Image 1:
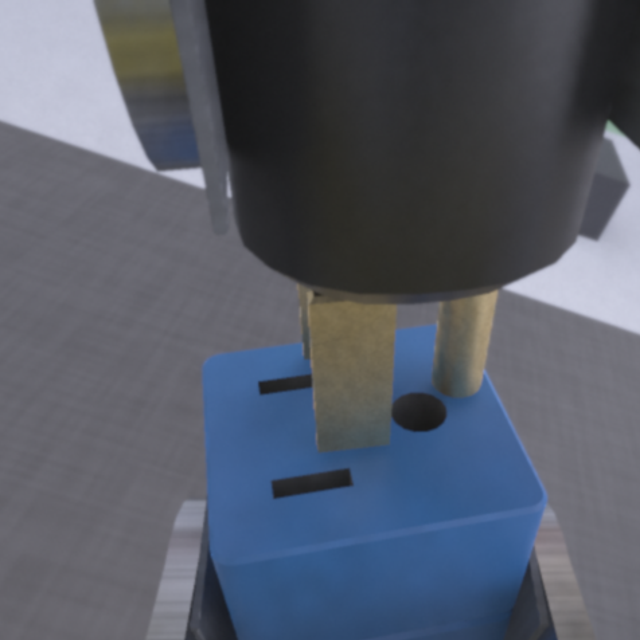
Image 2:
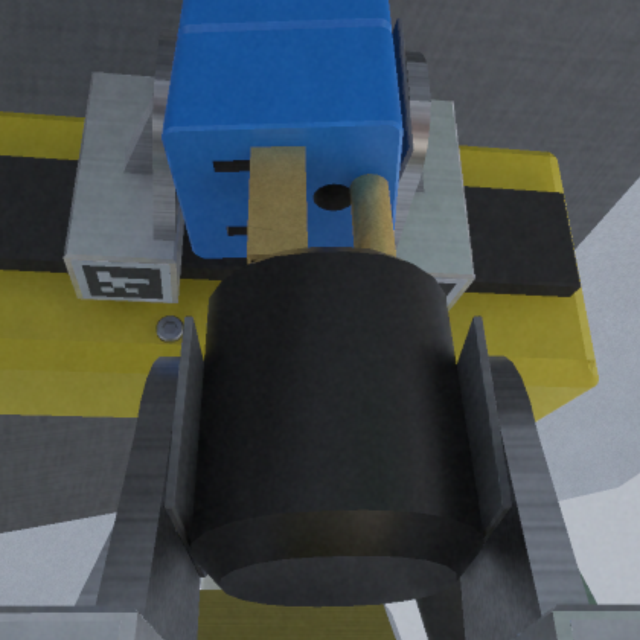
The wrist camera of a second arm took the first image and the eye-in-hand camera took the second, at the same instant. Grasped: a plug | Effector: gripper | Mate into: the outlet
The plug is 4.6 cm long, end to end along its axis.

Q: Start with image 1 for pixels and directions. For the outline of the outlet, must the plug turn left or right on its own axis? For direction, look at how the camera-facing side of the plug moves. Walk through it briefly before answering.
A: Across its leading end, its midline runs from (310, 400) to (478, 382)
Matched to the outlet, that would run from (311, 402) to (477, 380)
So it's rolled about 2° left
=> Right

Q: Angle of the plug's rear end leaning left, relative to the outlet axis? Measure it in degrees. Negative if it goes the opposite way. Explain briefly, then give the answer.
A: Leading end at (395, 391)
30 mm back along its center line: (414, 47)
If it were straight, that would be at (408, 49)
The difference has a component of 7.2 px right
At about 15.75 px/mm, that's 7.2 / 15.75 = 0.5 mm
Its rear end leans asin(0.5 / 30) = 1° that way, so its leading end points left
=> -1

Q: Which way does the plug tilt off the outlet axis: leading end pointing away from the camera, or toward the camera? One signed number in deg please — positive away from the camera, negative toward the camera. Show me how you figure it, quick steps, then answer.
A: Leading end at (395, 391)
30 mm back along its center line: (414, 47)
If it were straight, that would be at (408, 49)
The difference has a component of 2.6 px away from the camera
At about 5.08 px/mm, that's 2.6 / 5.08 = 0.5 mm
Its rear end leans asin(0.5 / 30) = 1° that way, so its leading end points toward the camera
=> -1

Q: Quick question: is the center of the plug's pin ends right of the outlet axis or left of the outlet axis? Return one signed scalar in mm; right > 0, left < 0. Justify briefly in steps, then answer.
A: Leading end at (395, 391), outlet at (357, 421)
Gap along the axis ≈ 0.3 mm
Pushed straight in, it lands at (395, 393)
Its miss has a component of 38.6 px right
Scale that way ≈ 10.61 px/mm
Offset = 38.6 / 10.61 = 3.6 mm
=> 3.6

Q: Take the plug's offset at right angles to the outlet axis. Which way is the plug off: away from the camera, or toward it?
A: away

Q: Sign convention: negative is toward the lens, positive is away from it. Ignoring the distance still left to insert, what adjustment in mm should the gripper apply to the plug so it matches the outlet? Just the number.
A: -3.7
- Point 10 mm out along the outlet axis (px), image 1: (355, 336)
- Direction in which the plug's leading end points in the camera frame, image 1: [0.01, 0.72, 0.70]
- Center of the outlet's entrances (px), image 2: (287, 198)
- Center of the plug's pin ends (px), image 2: (321, 184)
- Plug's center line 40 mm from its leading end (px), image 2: (335, 511)
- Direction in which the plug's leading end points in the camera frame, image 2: [-0.02, -0.80, 0.60]
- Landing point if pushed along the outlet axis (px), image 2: (321, 183)
